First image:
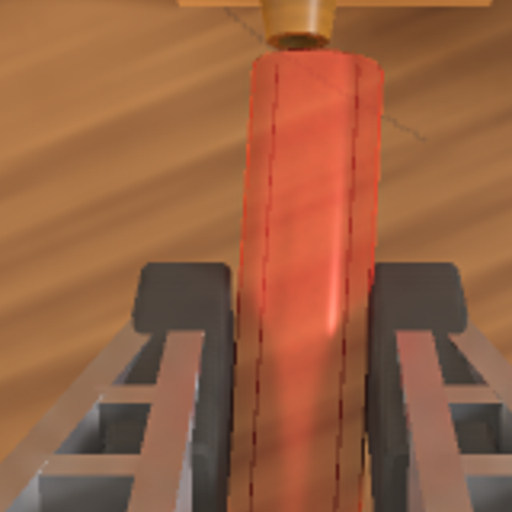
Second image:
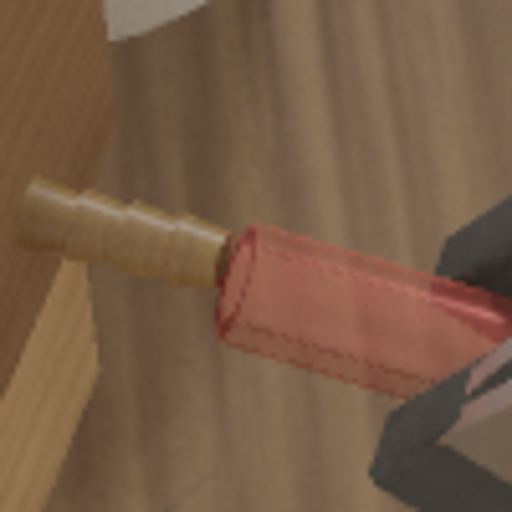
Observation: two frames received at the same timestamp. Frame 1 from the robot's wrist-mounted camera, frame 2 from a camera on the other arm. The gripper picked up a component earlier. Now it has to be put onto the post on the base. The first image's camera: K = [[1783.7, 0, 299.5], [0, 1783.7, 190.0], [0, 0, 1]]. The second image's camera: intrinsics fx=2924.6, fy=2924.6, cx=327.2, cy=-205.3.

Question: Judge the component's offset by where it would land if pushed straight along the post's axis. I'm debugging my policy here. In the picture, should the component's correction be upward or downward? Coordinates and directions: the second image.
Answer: Upward
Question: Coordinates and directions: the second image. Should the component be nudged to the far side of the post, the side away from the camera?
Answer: No
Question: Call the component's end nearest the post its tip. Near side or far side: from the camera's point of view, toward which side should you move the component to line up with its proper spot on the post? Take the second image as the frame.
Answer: Near side
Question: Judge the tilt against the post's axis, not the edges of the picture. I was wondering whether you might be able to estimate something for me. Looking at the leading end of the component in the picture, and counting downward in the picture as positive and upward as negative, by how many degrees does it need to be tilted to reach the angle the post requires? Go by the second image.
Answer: +3°
